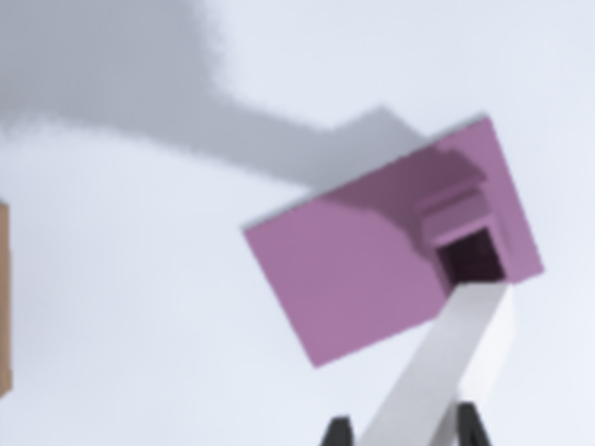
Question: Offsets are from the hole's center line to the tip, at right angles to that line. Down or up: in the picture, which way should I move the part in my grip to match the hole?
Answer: up
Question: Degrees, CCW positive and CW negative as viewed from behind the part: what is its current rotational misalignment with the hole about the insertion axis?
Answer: -15.9°
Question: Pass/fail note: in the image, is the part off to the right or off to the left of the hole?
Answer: Off to the right
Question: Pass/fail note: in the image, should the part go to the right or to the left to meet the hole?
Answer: To the left
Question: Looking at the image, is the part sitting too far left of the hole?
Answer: No
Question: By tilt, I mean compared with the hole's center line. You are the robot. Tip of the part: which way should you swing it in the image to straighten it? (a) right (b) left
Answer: b
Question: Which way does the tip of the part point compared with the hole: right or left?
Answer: Right
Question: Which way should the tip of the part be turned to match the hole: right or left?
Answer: Left
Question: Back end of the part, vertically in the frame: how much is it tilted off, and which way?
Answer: 7.5°, down
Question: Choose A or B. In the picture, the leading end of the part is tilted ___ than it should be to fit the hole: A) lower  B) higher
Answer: B
